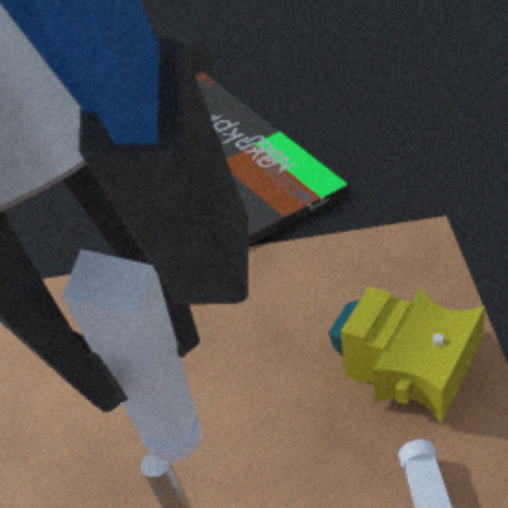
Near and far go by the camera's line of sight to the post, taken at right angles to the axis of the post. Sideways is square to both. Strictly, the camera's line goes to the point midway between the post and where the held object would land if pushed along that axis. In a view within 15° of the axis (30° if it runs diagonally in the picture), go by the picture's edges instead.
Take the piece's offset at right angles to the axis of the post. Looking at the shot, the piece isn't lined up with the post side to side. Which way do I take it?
Left
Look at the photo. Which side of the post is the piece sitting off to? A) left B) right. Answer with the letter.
B
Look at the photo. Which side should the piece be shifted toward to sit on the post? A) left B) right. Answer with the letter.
A
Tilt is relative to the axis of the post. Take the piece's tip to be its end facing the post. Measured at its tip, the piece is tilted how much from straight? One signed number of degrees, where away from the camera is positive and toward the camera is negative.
+11°
